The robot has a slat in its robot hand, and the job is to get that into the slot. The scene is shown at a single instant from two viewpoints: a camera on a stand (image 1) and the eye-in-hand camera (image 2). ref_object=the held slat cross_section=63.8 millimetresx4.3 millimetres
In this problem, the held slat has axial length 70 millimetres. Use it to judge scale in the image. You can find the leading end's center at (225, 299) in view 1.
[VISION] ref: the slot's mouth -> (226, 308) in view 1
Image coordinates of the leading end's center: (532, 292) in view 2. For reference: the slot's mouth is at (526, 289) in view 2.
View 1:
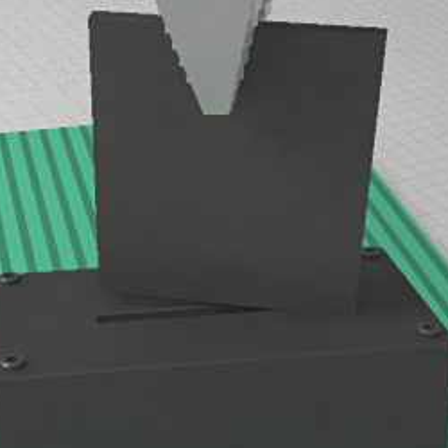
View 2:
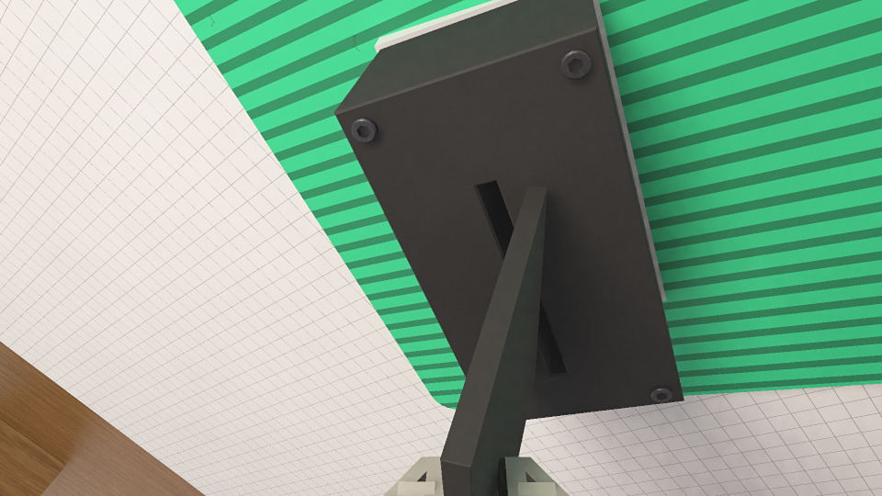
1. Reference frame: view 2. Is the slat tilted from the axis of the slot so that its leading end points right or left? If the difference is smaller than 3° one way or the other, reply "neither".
Right
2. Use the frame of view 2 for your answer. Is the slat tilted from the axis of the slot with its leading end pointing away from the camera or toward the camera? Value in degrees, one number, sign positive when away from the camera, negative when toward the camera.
-2.4
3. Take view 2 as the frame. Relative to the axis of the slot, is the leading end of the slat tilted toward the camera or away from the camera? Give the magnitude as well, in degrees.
Toward, 2.4°
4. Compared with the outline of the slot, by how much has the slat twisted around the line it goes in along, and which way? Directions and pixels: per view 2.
Clockwise, 18.6°.
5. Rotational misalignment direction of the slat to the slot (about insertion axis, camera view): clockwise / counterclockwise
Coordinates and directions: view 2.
clockwise
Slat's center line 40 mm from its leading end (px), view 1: (230, 152)
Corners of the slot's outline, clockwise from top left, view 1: (96, 313), (349, 295), (355, 303), (98, 322)
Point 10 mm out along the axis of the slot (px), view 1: (226, 271)
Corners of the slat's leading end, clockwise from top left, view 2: (528, 184), (547, 186), (535, 377), (520, 374)
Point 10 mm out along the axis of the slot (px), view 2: (524, 315)
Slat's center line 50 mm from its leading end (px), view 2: (489, 464)
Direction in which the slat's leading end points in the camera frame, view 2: [0.28, -0.60, 0.75]
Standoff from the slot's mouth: 1.7 mm
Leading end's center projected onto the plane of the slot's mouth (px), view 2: (532, 288)
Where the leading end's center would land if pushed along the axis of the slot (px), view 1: (225, 305)
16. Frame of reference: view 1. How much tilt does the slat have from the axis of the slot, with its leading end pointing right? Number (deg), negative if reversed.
-1.3
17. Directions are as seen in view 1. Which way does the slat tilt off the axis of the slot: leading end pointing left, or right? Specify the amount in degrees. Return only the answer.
Left, 1.3°
